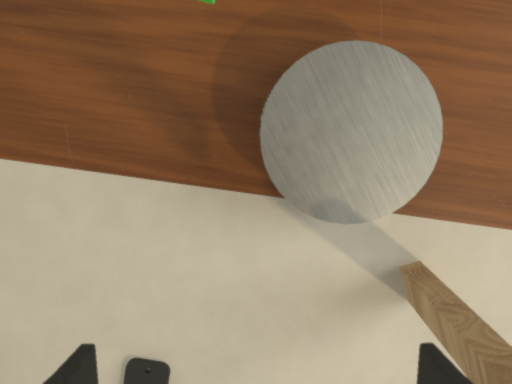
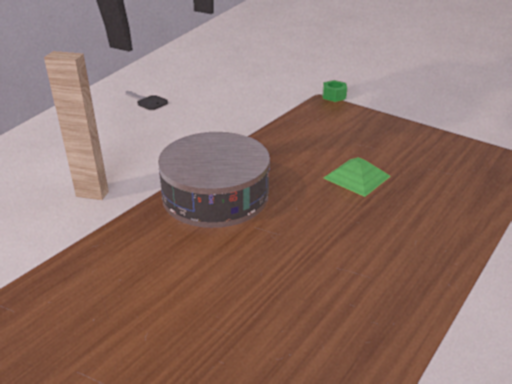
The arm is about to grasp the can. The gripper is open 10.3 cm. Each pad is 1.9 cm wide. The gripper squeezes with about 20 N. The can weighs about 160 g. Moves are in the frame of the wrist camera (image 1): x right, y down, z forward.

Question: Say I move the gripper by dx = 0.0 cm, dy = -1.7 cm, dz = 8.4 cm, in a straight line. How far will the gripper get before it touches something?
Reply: All the way

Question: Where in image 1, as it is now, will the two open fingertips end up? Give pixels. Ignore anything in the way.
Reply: (158, 270) and (356, 270)

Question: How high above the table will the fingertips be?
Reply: 2.6 cm
